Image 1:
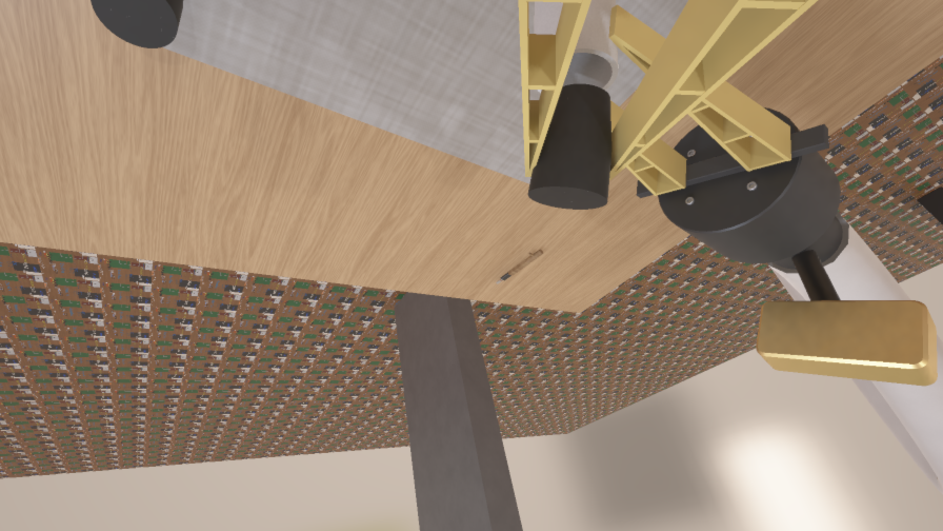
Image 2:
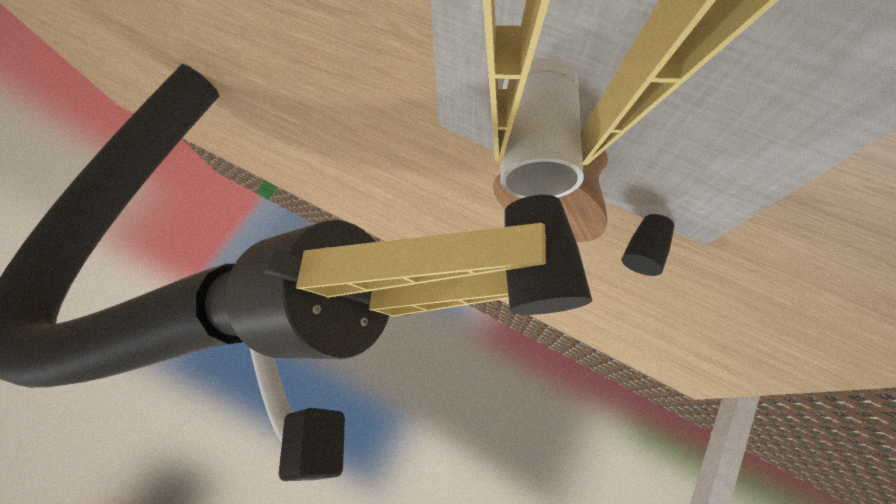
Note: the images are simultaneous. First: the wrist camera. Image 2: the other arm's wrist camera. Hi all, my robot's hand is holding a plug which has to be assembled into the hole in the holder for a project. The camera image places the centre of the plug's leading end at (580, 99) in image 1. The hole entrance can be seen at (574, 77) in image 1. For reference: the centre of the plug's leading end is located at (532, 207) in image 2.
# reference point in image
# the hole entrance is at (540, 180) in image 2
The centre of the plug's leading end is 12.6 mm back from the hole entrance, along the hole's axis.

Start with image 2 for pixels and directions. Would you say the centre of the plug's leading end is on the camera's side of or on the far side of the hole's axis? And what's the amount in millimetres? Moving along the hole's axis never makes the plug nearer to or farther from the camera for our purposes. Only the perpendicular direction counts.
0 mm

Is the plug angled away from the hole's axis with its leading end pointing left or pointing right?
left

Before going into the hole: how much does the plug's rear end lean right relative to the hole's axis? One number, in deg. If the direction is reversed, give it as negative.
9

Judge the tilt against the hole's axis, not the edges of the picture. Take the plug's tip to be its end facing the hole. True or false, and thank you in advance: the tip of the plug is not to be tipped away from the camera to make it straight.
False

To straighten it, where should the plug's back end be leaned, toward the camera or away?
It should be leaned toward the camera.
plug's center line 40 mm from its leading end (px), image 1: (567, 193)
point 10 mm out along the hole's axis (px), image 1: (575, 98)
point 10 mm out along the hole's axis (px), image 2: (541, 201)
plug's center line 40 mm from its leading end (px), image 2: (549, 300)
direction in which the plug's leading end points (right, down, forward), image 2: [-0.09, -0.93, 0.34]
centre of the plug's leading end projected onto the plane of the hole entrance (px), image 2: (532, 181)
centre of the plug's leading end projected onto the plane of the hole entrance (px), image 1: (580, 72)
